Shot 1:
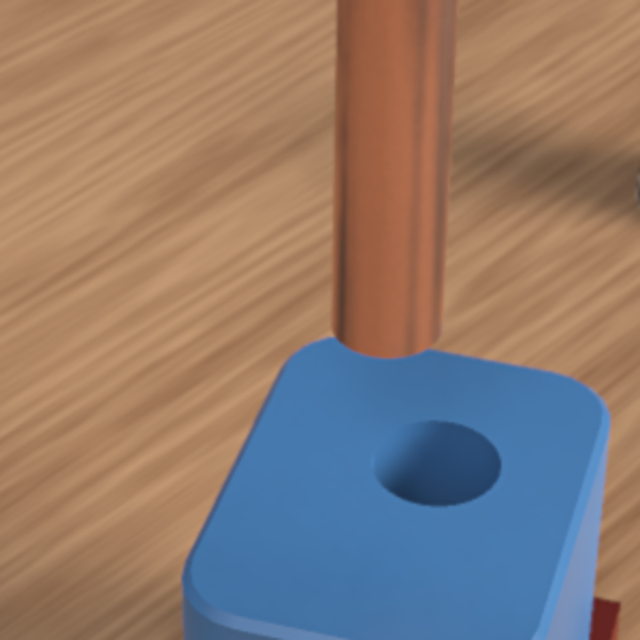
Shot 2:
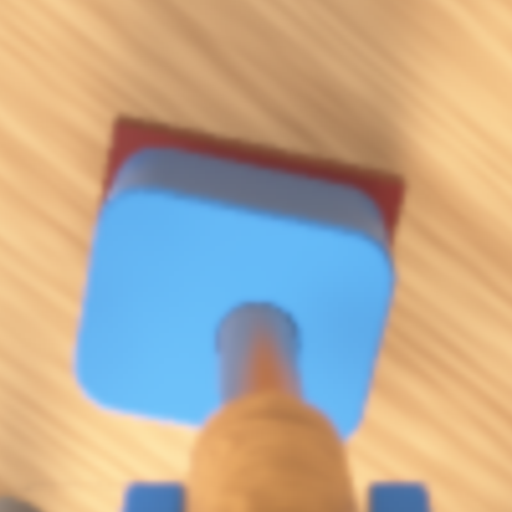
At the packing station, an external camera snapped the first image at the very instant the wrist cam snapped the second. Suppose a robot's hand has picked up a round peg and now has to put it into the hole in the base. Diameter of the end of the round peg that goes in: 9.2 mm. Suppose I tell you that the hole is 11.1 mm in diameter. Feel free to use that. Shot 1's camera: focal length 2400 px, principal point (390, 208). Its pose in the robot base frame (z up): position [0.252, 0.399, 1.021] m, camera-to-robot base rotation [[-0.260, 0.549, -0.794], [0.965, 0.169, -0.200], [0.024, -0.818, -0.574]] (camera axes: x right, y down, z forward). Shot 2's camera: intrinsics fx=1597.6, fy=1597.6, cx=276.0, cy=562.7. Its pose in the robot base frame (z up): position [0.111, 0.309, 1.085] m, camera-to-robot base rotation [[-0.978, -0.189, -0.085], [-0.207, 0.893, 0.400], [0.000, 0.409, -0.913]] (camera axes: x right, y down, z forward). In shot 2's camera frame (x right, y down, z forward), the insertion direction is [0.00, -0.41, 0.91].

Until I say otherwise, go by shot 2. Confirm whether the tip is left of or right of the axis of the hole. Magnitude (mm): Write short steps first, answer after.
Tip at (256, 340), hole at (257, 343)
Gap along the axis ≈ 14.5 mm
Pushed straight in, it lands at (257, 308)
Its miss has a component of 1.4 px left
Scale that way ≈ 7.83 px/mm
Offset = 1.4 / 7.83 = 0.2 mm
Answer: Left, 0.2 mm
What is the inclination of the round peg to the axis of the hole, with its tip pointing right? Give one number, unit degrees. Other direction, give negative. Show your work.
Tip at (256, 340)
50 mm back along its center line: (271, 497)
If it were straight, that would be at (250, 496)
The difference has a component of 21.0 px right
At about 11.06 px/mm, that's 21.0 / 11.06 = 1.9 mm
Its rear end leans asin(1.9 / 50) = 2° that way, so its tip points left
Answer: -2
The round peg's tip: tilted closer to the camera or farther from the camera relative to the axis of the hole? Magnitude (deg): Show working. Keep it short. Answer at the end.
If it were straight, the round peg would be seen about 16° from end-on
It's seen about 16° from end-on
Its rear end leans 16 - 16 = 0°
Answer: 0°
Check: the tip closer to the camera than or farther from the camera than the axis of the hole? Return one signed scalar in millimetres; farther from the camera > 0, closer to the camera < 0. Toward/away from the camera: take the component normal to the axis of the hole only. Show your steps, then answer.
Shot 2: tip at (256, 340), hole at (257, 343)
Shot 1: tip at (386, 324), hole at (436, 462)
Let g be the gap along the axis, d the offset away from shot 2's camera, and s the offset to the right in shot 2
s ≈ -0.2 mm
In shot 2 it looks -0.3 mm out along the axis: 0.28 g + 0.96 d = -0.3
In shot 1 it looks 11.0 mm out along the axis: 0.75 g - 0.03 d + 0.66 s = 11.0
Solving: g = 14.7 mm, d = -4.6 mm
Answer: -4.6
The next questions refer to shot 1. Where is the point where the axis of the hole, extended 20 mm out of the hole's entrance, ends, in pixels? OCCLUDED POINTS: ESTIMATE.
(445, 273)
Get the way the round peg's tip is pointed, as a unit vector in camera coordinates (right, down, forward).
[-0.03, 0.84, 0.54]
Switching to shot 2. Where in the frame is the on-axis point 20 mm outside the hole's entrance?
(256, 391)
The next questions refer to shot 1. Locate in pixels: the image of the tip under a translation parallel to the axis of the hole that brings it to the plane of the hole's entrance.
(382, 459)
